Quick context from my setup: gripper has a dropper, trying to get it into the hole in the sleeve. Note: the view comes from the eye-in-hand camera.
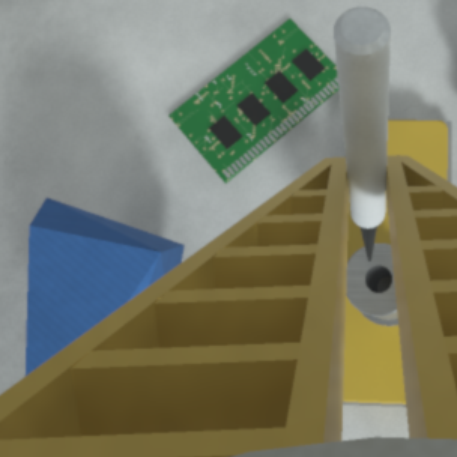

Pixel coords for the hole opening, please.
[378, 279]
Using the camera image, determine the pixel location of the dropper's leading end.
[369, 259]
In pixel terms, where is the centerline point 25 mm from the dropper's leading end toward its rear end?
[368, 232]
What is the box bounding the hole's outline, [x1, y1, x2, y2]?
[365, 265, 392, 293]
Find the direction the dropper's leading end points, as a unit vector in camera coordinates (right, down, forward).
[-0.01, 0.42, 0.91]
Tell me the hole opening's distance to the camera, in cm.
21.9 cm
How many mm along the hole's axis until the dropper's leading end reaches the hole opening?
Unclear from nearly end-on: probably 0 to 15 mm. A look from the side would settle it.
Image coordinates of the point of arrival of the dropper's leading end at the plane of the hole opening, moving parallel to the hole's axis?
[372, 262]
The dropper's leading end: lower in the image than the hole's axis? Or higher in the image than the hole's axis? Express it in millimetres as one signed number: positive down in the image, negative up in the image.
-5
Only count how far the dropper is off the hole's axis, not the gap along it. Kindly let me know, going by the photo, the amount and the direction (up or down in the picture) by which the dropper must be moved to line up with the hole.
Down, 5 mm
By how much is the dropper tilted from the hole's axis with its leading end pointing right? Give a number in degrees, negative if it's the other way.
-5
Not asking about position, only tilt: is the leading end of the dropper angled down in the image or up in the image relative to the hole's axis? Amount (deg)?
10 degrees down
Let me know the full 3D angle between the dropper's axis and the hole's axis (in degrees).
11
